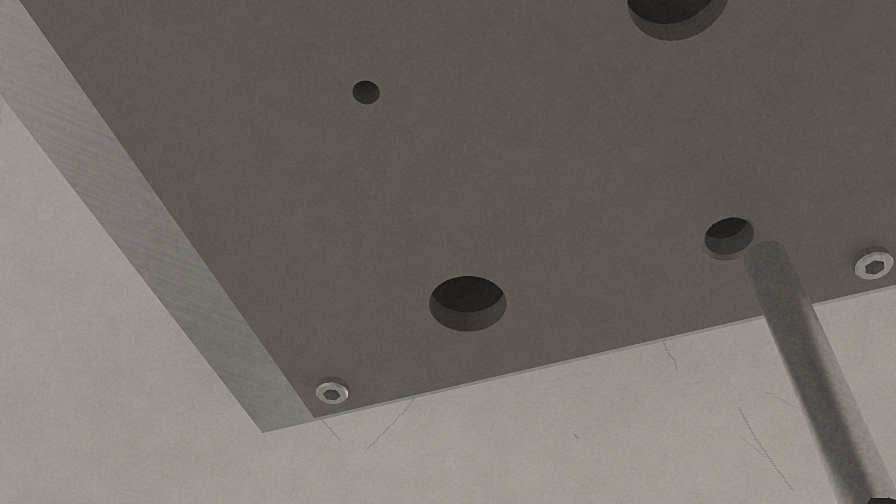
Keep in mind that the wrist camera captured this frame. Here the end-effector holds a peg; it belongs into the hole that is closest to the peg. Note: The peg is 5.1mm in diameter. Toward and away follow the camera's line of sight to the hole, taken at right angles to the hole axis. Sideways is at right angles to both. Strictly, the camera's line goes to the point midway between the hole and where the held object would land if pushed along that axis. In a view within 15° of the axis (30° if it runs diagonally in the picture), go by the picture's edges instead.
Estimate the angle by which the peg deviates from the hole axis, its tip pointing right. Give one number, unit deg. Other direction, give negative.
-2

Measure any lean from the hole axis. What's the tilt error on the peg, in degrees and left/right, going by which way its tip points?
2° left

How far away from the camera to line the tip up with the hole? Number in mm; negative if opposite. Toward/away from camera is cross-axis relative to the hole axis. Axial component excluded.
1

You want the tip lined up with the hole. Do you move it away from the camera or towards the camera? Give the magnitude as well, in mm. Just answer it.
1 mm away

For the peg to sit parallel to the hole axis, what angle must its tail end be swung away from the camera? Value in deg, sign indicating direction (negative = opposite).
2

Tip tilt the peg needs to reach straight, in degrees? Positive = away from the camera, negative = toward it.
-2°

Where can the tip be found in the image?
(764, 256)

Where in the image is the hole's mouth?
(730, 239)

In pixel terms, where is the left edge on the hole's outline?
(706, 246)

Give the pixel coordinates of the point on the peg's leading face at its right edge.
(786, 249)

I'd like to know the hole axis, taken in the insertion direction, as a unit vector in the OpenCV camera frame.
[0.01, -0.66, 0.75]

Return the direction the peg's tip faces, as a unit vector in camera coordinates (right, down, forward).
[0.00, -0.62, 0.78]

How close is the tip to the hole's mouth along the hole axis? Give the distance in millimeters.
6 mm

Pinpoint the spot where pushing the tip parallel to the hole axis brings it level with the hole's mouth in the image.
(753, 225)

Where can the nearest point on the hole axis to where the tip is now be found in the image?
(740, 270)

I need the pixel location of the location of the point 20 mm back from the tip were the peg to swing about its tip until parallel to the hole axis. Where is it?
(812, 386)
